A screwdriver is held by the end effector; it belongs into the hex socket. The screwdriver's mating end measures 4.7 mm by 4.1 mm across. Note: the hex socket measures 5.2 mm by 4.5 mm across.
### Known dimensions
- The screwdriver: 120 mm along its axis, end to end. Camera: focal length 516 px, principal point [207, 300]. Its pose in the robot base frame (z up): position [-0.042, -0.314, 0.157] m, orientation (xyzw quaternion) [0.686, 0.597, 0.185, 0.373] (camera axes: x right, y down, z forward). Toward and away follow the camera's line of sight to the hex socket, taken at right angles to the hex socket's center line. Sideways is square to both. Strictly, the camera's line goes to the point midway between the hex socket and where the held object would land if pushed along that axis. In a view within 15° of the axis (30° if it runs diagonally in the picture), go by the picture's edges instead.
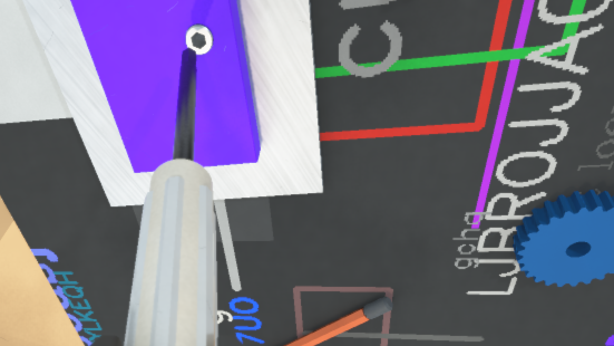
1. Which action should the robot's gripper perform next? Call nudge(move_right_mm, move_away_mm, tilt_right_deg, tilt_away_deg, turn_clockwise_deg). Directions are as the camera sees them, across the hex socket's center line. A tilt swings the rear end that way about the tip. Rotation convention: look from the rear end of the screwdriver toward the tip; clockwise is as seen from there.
nudge(0.5, -0.3, -9, 6, -13)
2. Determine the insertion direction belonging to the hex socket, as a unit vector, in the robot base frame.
[0.00, 0.00, -1.00]
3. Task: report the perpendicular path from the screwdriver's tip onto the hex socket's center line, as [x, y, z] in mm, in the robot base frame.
[0.1, 0.6, 0.0]
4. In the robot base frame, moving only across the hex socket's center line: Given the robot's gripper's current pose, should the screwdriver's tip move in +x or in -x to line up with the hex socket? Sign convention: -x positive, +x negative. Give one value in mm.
-0.1
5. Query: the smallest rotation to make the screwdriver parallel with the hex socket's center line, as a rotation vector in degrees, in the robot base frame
[11, -1, 0]
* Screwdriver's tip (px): [189, 55]
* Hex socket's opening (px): [198, 40]
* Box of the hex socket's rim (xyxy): [190, 32, 206, 49]
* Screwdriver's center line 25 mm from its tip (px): [187, 94]
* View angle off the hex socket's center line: 25°
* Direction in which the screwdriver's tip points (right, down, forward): [0.00, -0.73, 0.68]
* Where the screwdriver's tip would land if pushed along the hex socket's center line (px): [196, 40]
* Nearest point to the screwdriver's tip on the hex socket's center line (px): [191, 55]
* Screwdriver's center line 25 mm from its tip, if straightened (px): [168, 95]
